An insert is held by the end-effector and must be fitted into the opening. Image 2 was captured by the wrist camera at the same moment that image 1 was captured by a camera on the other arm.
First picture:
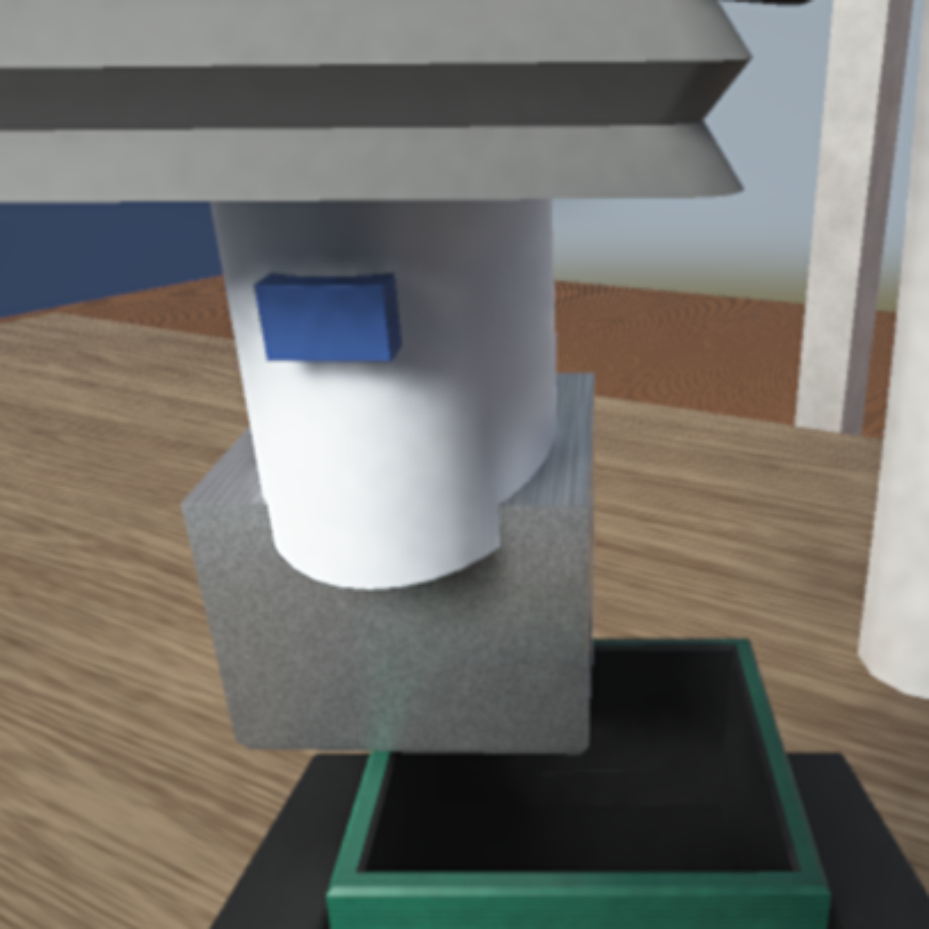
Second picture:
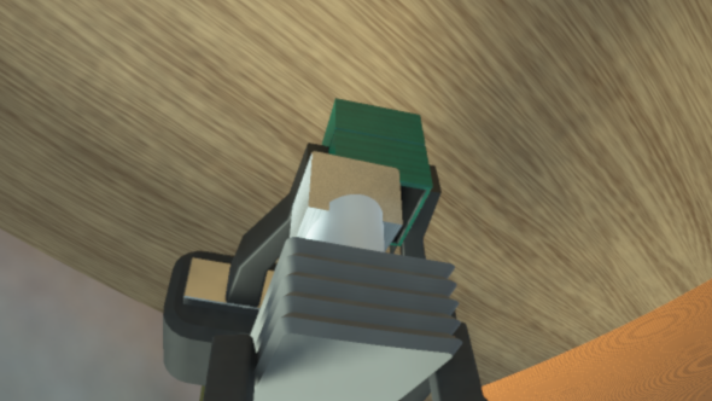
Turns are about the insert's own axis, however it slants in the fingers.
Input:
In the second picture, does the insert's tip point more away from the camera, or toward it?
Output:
Away

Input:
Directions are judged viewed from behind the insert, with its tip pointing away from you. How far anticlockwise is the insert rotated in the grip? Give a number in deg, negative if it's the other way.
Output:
-17.4
